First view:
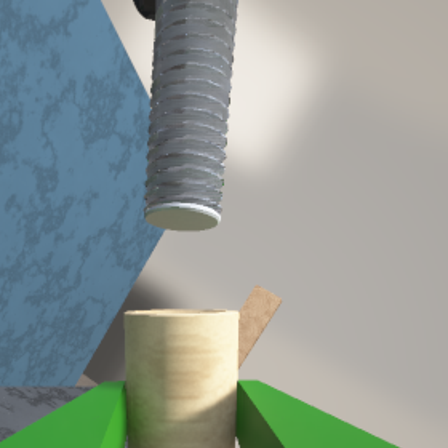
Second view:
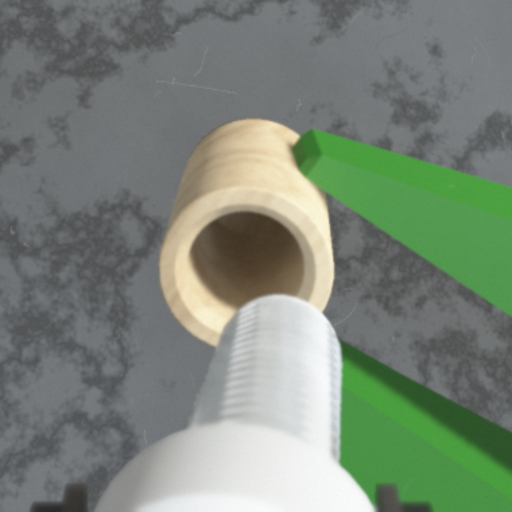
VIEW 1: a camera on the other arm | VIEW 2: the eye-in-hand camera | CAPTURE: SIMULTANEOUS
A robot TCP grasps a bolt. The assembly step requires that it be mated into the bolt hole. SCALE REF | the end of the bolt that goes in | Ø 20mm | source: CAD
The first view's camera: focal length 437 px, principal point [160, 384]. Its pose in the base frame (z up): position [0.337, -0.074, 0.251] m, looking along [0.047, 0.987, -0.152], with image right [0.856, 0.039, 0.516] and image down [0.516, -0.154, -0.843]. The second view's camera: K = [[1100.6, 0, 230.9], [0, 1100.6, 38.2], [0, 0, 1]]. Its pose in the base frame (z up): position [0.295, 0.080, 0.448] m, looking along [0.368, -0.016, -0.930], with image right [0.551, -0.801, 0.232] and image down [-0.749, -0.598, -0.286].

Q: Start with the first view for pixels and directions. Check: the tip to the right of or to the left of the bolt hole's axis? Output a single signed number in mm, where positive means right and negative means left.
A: 0
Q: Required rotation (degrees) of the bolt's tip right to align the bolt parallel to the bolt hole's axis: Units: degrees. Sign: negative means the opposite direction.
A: 4
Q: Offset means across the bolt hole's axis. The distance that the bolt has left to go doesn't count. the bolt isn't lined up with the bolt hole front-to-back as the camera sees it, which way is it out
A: forward, toward the camera
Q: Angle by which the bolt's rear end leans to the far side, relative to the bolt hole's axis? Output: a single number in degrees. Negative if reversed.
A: 7
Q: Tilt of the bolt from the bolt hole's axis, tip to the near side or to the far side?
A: Near side
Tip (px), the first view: [181, 221]
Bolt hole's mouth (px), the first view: [181, 311]
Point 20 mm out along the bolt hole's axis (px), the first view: [180, 236]
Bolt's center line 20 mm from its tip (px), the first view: [187, 138]
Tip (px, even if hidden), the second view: [279, 353]
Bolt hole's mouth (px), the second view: [245, 271]
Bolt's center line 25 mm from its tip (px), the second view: [268, 412]
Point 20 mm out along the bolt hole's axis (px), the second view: [240, 319]
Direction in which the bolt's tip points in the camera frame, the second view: [0.11, -0.05, 0.99]
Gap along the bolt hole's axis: 23 mm
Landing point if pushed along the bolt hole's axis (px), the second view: [280, 295]
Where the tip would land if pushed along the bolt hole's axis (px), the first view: [181, 312]
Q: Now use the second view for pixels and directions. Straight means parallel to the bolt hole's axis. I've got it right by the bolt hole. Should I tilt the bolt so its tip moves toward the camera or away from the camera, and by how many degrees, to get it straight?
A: Tip toward the camera, 7°
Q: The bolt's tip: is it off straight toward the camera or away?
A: Away, by 7°.
